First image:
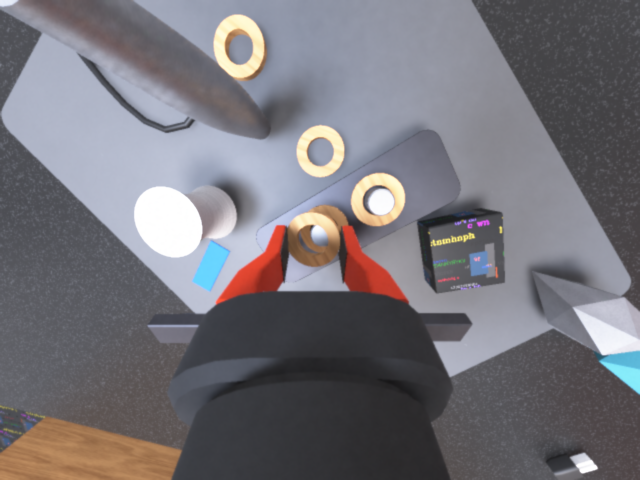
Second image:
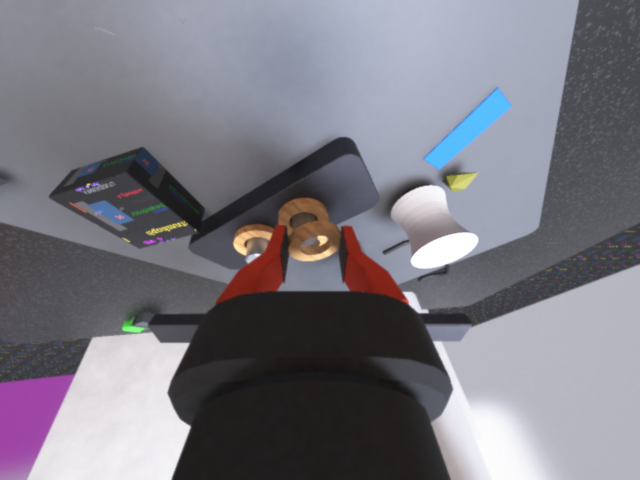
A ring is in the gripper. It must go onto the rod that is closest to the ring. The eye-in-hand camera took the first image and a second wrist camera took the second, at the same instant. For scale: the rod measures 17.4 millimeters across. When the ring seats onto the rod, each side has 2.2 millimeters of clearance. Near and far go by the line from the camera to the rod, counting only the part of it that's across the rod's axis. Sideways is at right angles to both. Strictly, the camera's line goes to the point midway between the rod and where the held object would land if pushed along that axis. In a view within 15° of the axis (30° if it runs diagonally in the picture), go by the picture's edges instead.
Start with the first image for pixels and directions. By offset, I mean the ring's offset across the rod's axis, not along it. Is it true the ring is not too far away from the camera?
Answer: No
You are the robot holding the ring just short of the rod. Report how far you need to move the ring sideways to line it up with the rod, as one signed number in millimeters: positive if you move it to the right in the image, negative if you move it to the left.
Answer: +4.5 mm
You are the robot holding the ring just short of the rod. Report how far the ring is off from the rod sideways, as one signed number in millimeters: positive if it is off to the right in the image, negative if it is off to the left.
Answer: -4.5 mm
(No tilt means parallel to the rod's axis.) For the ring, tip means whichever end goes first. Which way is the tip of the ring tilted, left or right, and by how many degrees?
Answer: Right, 5.4 degrees
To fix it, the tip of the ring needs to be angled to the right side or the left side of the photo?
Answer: It needs to be angled to the left side.
